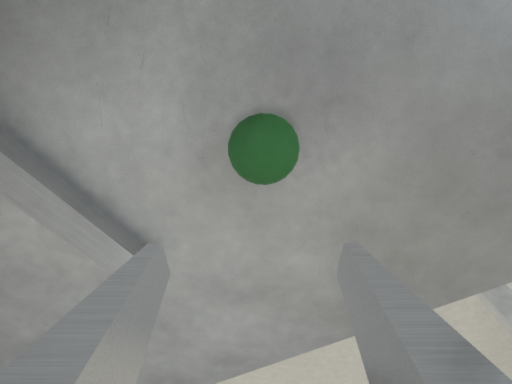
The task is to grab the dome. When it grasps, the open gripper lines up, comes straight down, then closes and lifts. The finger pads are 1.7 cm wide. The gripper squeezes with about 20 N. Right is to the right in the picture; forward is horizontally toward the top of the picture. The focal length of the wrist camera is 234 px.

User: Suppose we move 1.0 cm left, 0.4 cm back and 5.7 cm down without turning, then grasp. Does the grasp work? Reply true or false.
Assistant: false

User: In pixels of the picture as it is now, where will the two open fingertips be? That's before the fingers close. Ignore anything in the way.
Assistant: [182, 191] and [293, 190]
